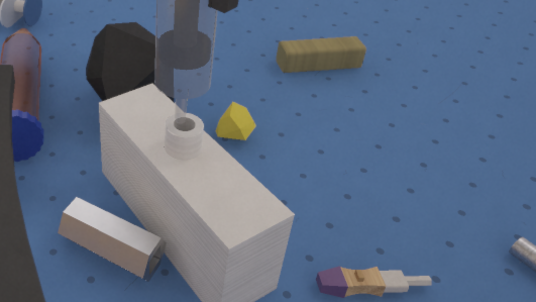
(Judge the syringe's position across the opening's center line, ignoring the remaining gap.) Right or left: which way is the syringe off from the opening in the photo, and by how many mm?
Left, 1.8 mm

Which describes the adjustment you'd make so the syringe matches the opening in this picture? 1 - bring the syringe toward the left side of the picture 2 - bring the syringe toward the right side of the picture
2
